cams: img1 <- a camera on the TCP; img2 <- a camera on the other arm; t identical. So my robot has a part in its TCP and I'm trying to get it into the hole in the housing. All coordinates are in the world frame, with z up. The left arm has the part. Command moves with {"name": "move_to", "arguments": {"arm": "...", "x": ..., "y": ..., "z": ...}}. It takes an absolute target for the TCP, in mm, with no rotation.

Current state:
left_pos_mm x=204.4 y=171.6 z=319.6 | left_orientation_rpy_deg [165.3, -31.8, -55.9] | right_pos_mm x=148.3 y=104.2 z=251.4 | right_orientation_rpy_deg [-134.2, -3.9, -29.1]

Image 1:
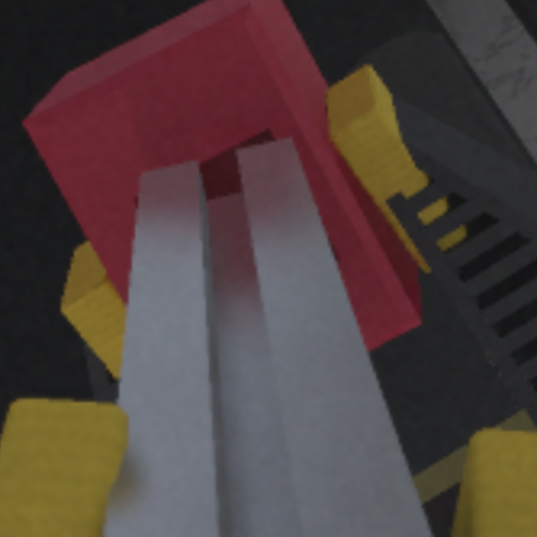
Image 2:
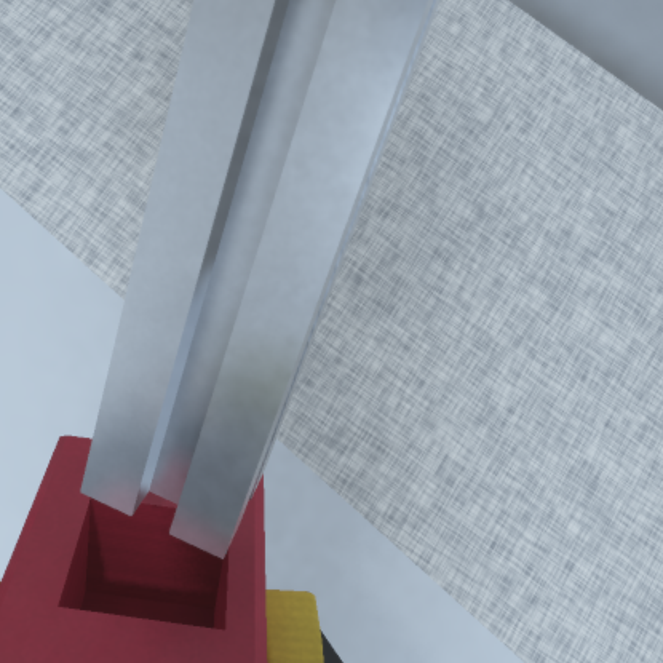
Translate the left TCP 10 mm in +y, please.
{"name": "move_to", "arguments": {"arm": "left", "x": 204.4, "y": 181.6, "z": 319.6}}
